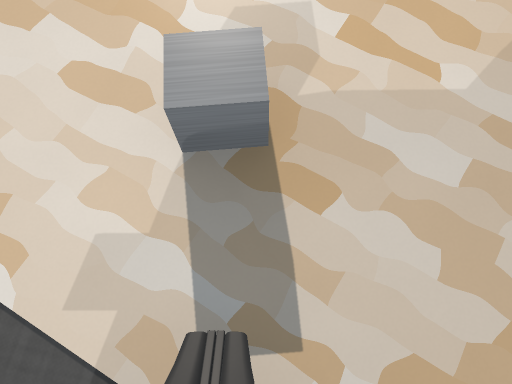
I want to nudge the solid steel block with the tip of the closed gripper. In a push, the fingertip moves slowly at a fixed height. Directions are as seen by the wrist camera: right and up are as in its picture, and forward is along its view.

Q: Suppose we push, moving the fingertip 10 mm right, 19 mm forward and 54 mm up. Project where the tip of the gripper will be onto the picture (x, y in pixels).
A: (263, 105)

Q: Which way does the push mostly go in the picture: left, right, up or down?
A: up

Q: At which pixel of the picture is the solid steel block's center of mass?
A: (219, 93)

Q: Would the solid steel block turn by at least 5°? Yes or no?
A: Yes

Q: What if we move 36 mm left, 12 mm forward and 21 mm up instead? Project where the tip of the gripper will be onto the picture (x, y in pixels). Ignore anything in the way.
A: (70, 236)
